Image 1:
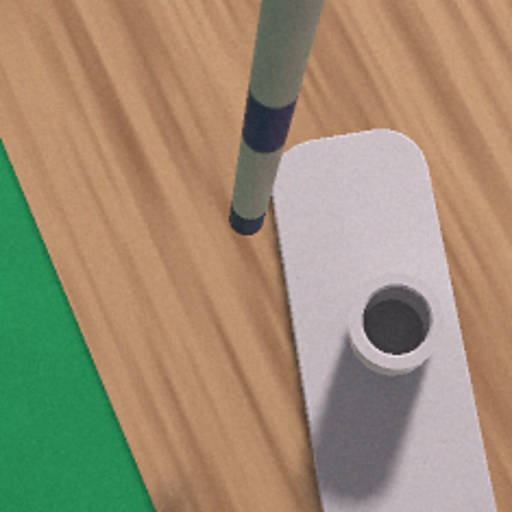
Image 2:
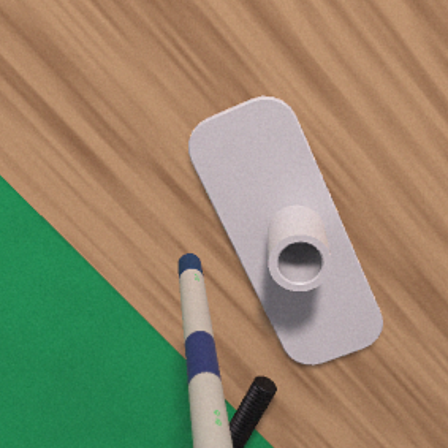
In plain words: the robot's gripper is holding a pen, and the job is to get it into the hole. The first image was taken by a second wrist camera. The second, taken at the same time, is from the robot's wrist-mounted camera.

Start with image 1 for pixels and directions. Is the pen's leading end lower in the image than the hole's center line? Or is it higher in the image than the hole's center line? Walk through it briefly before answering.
Leading end at [246, 220], hole at [396, 320]
Gap along the axis ≈ 20.2 mm
Pushed straight in, it lands at [255, 238]
Its miss has a component of 82.5 px toward the top of the picture
Scale that way ≈ 4.52 px/mm
Offset = 82.5 / 4.52 = 18.3 mm
Answer: higher

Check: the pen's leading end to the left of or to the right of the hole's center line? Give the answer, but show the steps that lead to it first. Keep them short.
Leading end at [246, 220], hole at [396, 320]
Gap along the axis ≈ 20.2 mm
Pushed straight in, it lands at [255, 238]
Its miss has a component of 140.9 px to the left
Scale that way ≈ 4.55 px/mm
Offset = 140.9 / 4.55 = 31.0 mm
Answer: left

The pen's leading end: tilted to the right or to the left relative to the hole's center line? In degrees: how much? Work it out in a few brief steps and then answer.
Leading end at [246, 220]
50 mm back along its center line: [263, 137]
If it were straight, that would be at [213, 154]
The difference has a component of 49.4 px to the right
At about 6.42 px/mm, that's 49.4 / 6.42 = 7.7 mm
Its tail end leans asin(7.7 / 50) = 9° that way, so its leading end points to the left
Answer: 9° left

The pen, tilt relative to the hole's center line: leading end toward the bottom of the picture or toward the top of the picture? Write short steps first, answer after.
Leading end at [246, 220]
50 mm back along its center line: [263, 137]
If it were straight, that would be at [213, 154]
The difference has a component of 18.0 px toward the top of the picture
At about 6.19 px/mm, that's 18.0 / 6.19 = 2.9 mm
Its tail end leans asin(2.9 / 50) = 3° that way, so its leading end points toward the bottom of the picture
Answer: down
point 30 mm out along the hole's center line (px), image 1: [403, 303]
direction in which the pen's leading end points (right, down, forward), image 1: [-0.12, 0.29, 0.95]
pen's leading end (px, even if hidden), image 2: [189, 263]
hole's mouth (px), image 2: [300, 263]
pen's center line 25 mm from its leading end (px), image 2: [193, 296]
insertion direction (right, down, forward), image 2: [0.03, -0.36, 0.93]
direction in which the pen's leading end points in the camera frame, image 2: [-0.10, -0.26, 0.96]
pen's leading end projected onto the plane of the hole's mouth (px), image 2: [194, 235]

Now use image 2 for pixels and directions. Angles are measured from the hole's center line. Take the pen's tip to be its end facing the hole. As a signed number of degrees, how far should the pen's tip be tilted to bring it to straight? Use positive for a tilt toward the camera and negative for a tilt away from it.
+6°

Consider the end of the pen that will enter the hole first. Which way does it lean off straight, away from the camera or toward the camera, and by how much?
Away from the camera, 6°

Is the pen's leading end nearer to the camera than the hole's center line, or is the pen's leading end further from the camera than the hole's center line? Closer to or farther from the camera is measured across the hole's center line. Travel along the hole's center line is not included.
nearer

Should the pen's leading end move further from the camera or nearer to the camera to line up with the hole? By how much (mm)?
9.1 mm further
